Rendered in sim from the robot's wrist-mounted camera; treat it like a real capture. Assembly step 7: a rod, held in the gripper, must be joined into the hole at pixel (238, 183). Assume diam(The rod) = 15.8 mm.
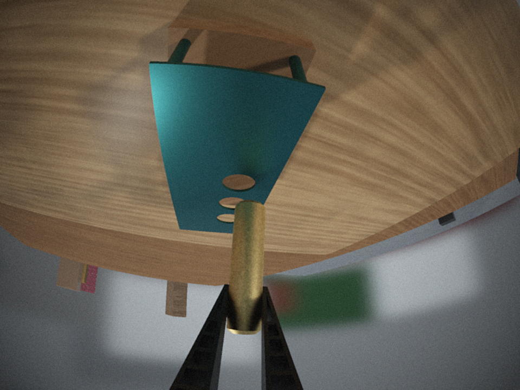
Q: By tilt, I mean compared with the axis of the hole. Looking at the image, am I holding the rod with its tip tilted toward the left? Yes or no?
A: No
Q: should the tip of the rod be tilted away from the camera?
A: yes
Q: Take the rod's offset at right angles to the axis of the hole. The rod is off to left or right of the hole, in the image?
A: Right
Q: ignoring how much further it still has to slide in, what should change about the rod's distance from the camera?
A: make it closer
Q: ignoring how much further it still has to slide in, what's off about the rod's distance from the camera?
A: it's too far
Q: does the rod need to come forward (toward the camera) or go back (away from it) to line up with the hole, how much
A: forward, 7 mm
